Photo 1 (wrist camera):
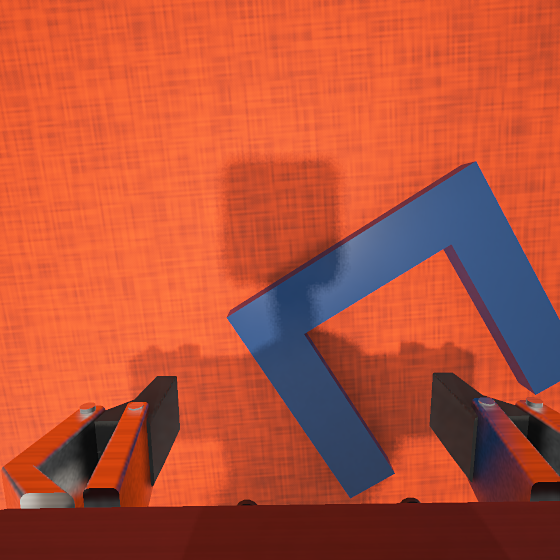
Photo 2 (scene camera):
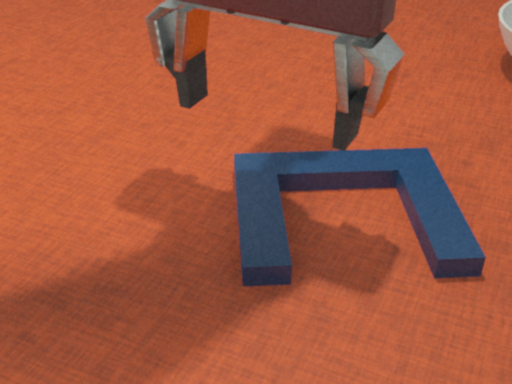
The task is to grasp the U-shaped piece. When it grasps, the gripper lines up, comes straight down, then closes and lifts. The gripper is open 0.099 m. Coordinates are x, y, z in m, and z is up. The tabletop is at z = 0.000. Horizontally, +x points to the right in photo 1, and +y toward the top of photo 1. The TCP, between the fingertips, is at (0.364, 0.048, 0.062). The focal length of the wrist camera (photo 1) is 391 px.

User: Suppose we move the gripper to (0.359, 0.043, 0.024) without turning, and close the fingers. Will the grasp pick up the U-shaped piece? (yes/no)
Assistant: no
